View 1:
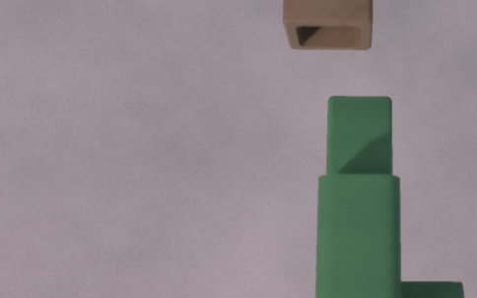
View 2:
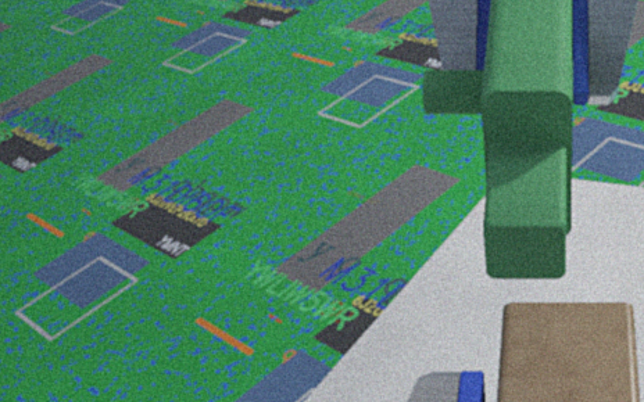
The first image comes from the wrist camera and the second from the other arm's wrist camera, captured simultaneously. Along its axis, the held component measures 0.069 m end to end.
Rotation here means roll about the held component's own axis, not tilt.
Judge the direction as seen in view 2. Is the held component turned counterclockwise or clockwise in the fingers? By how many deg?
0°
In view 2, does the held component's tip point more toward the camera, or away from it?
toward
